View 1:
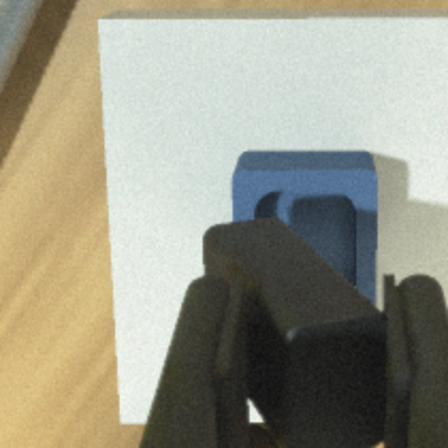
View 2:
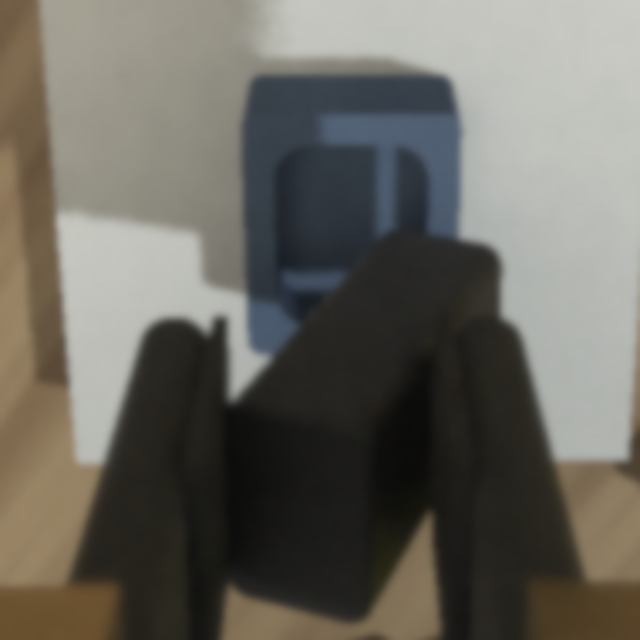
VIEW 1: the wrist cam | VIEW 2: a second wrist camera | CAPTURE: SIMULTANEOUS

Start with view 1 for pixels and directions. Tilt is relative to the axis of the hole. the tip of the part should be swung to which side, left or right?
right
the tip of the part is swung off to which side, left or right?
left
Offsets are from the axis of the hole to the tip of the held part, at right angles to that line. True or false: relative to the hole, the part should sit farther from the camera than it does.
True
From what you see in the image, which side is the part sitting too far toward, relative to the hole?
The left
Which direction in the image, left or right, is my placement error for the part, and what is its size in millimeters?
Left, 8 mm
